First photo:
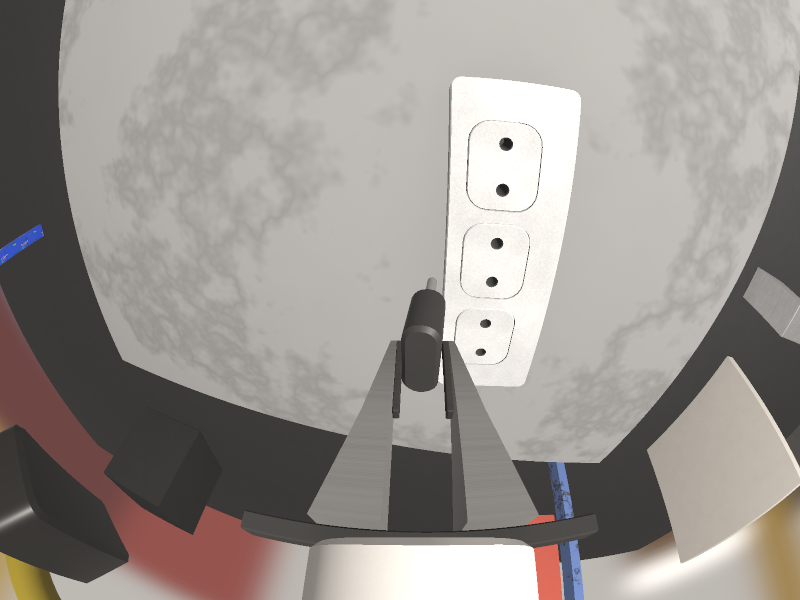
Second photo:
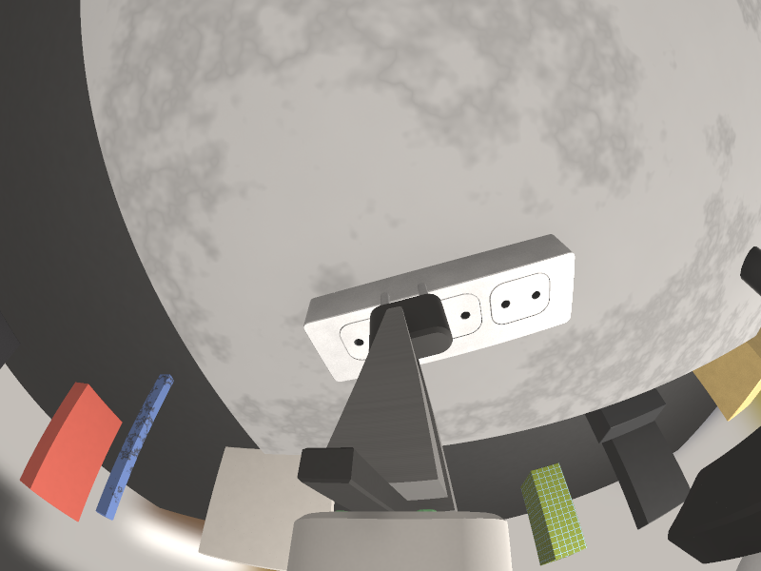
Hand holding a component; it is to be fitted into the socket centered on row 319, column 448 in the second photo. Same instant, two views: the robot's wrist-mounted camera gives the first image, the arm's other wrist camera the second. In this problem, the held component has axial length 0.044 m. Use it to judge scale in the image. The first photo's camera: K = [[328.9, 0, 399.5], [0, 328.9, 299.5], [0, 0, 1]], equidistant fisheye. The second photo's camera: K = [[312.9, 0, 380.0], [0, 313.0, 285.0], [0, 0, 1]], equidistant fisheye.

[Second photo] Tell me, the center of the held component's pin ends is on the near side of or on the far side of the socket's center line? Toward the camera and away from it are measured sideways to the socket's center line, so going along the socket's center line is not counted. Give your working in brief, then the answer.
The second photo: tip at (403, 290), socket at (448, 319)
The first photo: tip at (431, 298), socket at (494, 263)
Let g be the gap along the axis, d the offset away from the second photo's camera, and s the offset to the right in the second photo
s ≈ -19.7 mm
In the second photo it looks -20.6 mm out along the axis: 0.66 g + 0.75 d + 0.07 s = -20.6
In the first photo it looks -32.6 mm across the axis (right is positive): 0.92 d + 0.39 s = -32.6
Solving: g = 1.7 mm, d = -27.1 mm
Answer: near side
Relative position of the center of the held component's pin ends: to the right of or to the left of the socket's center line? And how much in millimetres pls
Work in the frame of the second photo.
19.7 mm left
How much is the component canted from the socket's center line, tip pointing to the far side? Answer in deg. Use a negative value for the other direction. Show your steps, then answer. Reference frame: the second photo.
If it were straight, the component would be seen about 34° from end-on
It's seen about 31° from end-on
Its tail end leans 34 - 31 = 3° to the near side, so its tip points to the far side
Answer: +3
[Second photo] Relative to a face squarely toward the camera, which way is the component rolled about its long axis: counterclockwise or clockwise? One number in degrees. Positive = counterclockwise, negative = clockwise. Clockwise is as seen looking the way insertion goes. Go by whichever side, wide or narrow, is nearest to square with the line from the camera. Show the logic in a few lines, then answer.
Across its tip, its midline runs from (380, 296) to (425, 284)
Square to the camera, that would run from (380, 293) to (426, 287)
So it's rolled about 8° counterclockwise
Answer: +8
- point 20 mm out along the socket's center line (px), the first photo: (501, 286)
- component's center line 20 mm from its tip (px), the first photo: (427, 324)
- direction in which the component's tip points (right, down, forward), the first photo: [0.17, -0.54, 0.83]
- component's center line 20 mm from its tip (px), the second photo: (406, 313)
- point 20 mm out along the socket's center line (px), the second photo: (456, 344)
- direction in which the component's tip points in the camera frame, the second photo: [-0.01, -0.49, 0.87]
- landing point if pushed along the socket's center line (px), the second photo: (402, 289)
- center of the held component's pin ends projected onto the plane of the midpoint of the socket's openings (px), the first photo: (431, 296)
